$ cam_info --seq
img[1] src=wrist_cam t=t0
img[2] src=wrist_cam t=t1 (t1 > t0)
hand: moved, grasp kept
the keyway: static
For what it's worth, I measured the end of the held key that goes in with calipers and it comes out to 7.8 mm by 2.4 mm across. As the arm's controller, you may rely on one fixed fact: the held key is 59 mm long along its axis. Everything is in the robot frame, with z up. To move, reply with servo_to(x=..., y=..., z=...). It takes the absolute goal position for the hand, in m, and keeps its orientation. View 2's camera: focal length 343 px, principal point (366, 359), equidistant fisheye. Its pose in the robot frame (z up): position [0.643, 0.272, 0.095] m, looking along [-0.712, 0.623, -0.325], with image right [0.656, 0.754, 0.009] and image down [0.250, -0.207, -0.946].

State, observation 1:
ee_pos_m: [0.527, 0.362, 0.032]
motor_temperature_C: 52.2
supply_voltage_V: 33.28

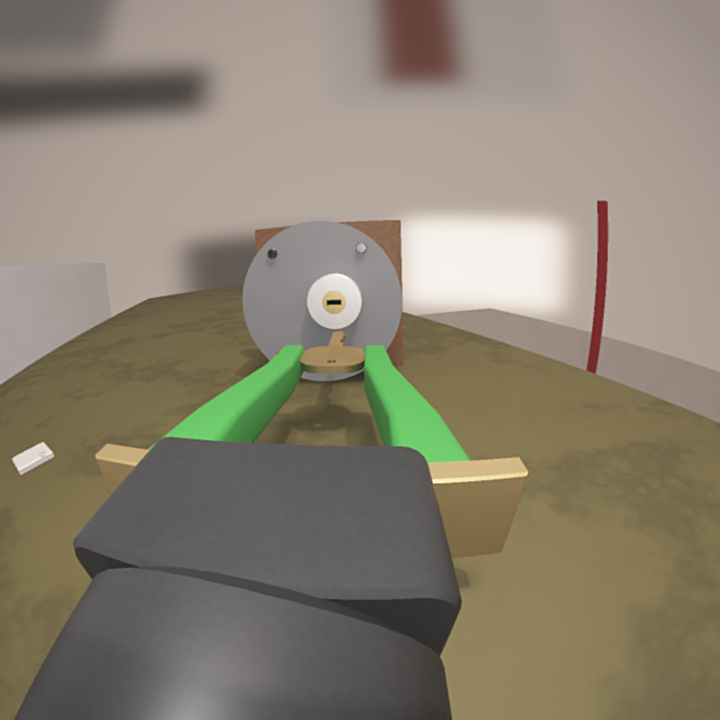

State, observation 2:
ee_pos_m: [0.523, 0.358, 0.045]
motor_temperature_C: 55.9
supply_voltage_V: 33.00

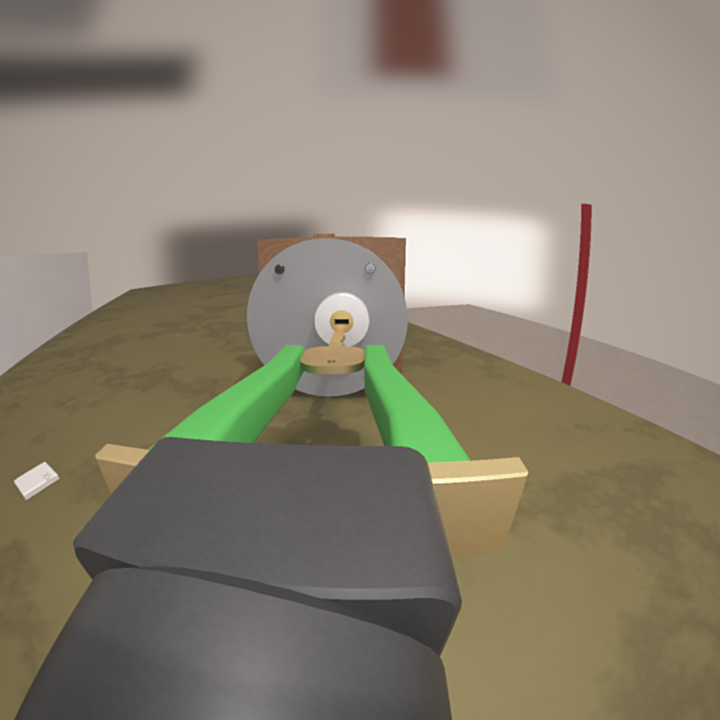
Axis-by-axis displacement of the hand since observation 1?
[-0.004, -0.004, 0.013]

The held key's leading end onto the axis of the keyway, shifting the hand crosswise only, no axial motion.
servo_to(x=0.523, y=0.358, z=0.051)

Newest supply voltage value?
33.00 V
